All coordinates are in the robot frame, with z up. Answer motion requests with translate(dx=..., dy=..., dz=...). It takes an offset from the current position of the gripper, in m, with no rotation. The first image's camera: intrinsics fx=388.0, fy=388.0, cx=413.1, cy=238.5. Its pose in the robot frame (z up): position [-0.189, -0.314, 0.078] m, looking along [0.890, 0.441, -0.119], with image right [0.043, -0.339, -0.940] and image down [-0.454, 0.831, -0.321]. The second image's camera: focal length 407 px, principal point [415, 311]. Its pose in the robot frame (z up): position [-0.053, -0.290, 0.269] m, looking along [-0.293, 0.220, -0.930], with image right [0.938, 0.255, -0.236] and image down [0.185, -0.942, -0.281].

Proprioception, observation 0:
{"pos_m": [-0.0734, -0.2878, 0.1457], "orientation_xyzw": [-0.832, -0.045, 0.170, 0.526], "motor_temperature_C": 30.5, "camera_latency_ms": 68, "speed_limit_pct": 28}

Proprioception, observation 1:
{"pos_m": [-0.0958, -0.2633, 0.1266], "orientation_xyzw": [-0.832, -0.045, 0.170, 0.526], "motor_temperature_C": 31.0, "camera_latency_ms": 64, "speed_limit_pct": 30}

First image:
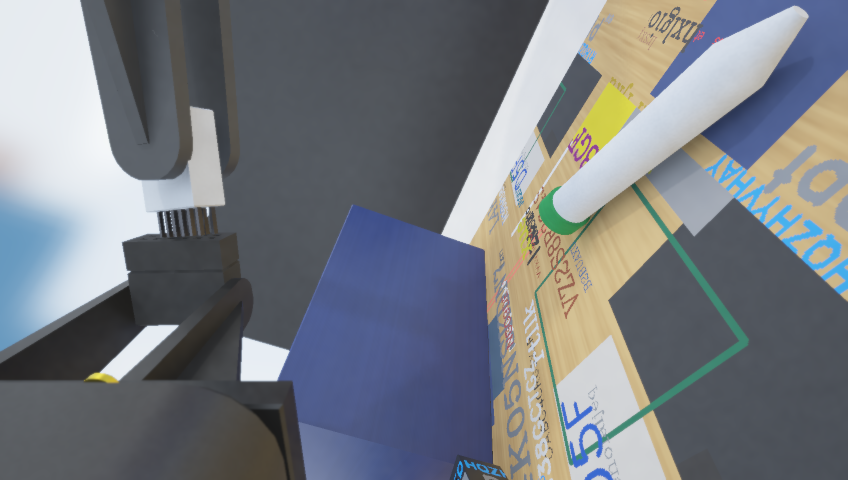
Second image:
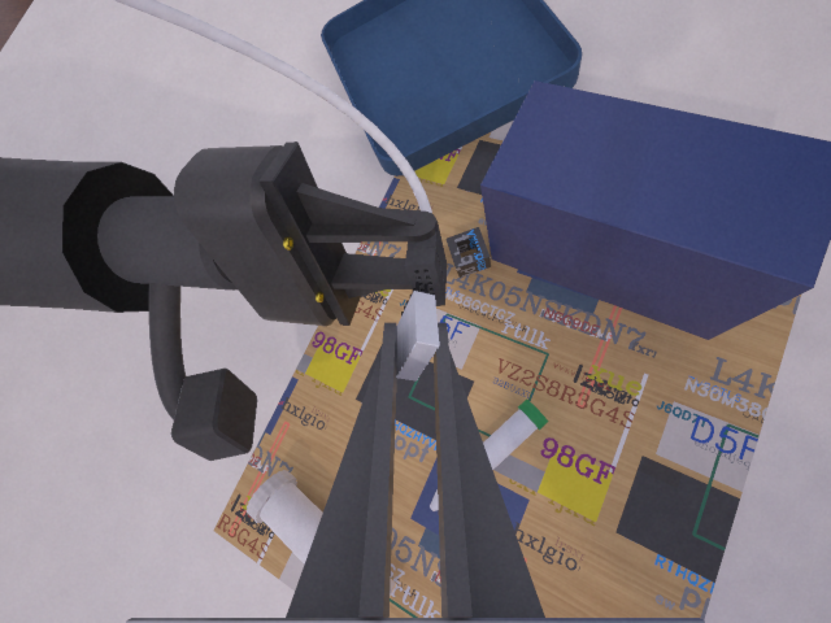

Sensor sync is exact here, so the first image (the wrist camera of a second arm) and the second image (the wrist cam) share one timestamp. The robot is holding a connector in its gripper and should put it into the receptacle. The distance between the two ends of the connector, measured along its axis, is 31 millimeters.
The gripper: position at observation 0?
[-0.0734, -0.2878, 0.1457]
